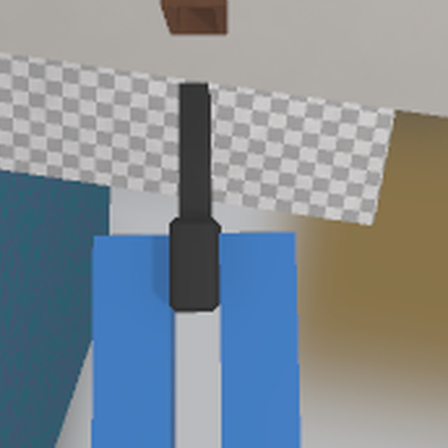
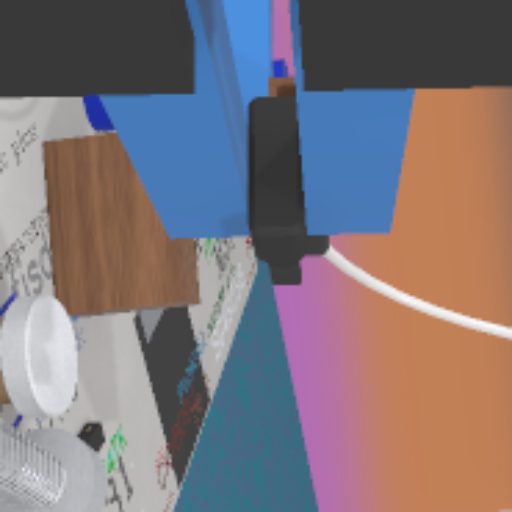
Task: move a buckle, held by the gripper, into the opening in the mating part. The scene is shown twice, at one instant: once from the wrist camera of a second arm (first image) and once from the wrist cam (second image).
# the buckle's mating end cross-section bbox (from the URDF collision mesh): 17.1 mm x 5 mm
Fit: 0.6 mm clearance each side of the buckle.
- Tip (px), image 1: x=194, y=89
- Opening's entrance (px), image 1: x=196, y=21
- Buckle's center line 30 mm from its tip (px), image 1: x=196, y=267
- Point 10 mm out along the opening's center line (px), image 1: x=197, y=87
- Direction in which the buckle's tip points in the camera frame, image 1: [-0.02, -0.98, 0.19]
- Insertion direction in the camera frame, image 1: [-0.02, -0.98, 0.19]
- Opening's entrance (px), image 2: x=293, y=129
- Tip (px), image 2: x=286, y=241
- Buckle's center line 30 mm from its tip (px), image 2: x=277, y=179
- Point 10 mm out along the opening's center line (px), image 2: x=291, y=106
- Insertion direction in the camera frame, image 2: [-0.02, 0.26, 0.97]
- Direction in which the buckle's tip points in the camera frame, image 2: [-0.02, 0.26, 0.97]
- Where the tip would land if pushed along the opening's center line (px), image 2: x=288, y=253
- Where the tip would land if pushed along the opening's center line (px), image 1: x=194, y=50
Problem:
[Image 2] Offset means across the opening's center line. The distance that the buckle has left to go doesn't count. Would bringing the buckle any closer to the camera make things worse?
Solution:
Yes
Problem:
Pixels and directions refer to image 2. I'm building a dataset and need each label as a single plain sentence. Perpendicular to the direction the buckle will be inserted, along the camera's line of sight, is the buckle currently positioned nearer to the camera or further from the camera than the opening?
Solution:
It is positioned nearer to the camera.
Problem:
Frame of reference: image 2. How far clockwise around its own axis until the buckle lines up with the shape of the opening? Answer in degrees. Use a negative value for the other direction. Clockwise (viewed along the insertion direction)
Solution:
0.0
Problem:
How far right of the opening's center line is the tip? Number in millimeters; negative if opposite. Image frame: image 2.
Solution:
-3
